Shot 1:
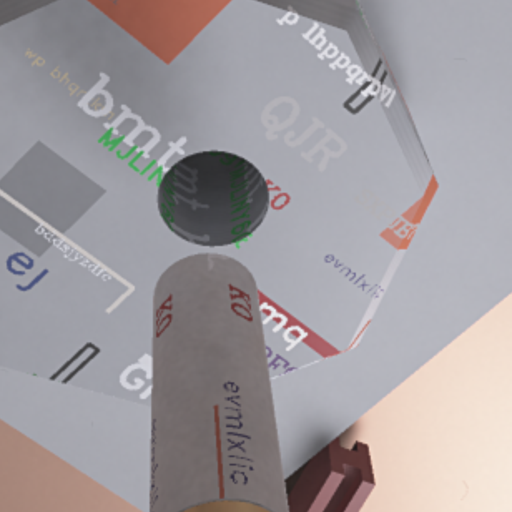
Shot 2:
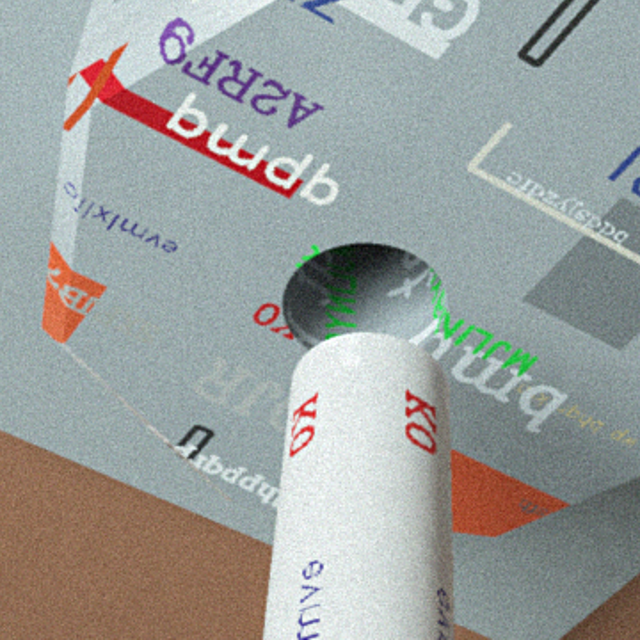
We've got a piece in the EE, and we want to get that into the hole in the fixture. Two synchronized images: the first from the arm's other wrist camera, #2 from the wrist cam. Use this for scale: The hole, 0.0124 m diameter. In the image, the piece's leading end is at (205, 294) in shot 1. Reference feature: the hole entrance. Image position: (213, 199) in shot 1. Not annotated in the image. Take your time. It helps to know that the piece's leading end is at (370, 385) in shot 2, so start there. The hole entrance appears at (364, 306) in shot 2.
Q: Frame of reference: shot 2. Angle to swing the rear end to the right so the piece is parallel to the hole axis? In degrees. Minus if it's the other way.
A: 3
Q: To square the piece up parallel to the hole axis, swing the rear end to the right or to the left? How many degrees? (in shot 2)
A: 3° right
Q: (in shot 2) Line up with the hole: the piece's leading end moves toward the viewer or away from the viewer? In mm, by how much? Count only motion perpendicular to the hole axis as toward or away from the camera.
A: 3.5 mm away
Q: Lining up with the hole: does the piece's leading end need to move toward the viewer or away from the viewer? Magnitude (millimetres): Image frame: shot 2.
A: 3.5 mm away
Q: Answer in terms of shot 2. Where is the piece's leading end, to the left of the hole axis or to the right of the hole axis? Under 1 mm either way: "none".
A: none
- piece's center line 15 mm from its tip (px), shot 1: (213, 414)
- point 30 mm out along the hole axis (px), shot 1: (211, 420)
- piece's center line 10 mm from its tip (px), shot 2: (364, 512)
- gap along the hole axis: 11.1 mm
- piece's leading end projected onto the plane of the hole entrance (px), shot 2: (367, 270)
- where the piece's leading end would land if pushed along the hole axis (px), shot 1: (206, 225)
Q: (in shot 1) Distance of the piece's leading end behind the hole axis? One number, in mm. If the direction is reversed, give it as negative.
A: 3.5
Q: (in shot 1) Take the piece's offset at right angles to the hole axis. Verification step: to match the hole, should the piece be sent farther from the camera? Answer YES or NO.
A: NO
